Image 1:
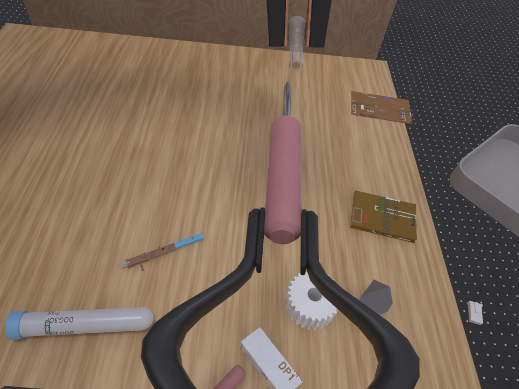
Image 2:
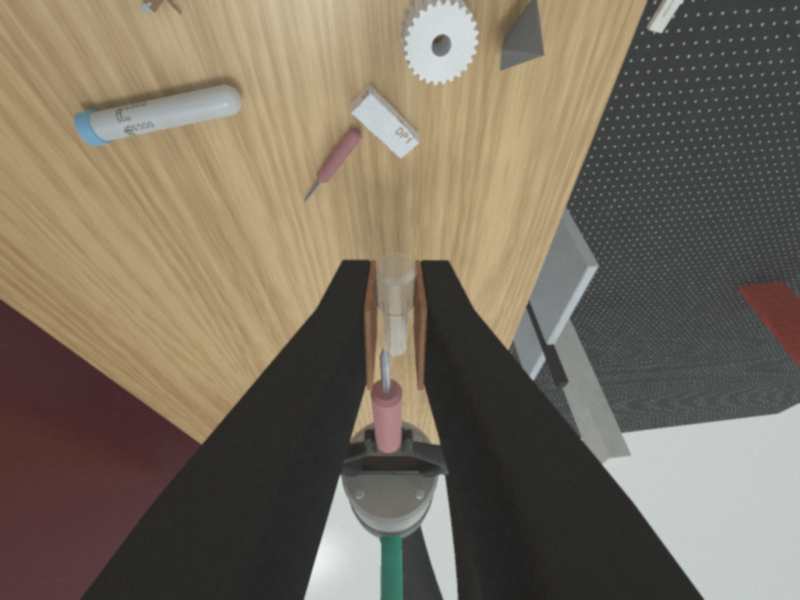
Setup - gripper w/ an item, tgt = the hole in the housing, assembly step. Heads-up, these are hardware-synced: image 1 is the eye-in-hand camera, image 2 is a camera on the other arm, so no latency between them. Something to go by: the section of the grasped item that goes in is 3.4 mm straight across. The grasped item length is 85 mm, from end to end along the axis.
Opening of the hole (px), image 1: [296, 65]
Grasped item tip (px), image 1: [287, 81]
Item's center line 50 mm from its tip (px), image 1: [285, 159]
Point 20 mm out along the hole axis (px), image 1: [295, 93]
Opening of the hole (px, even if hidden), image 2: [395, 346]
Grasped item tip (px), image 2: [384, 347]
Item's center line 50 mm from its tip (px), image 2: [387, 412]
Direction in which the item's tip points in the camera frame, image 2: [0.01, -0.62, -0.78]
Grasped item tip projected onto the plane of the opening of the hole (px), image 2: [383, 335]
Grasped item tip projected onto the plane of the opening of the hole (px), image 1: [288, 72]
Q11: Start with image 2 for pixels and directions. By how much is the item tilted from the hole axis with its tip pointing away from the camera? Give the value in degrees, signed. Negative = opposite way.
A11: +3
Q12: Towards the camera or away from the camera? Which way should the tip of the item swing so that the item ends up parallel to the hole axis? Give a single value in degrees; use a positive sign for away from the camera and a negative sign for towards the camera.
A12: -3
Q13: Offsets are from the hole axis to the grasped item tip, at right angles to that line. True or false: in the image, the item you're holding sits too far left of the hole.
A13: True
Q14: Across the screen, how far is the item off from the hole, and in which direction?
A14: 3.4 mm to the left
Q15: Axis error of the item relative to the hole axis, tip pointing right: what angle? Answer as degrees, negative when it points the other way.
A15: 0
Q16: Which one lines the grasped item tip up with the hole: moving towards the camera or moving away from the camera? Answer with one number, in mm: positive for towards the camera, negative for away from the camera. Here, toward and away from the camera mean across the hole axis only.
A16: +3.6
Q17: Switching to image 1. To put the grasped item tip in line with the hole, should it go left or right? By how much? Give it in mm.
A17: Right, 3.5 mm
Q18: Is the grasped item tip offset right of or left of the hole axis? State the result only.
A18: Left
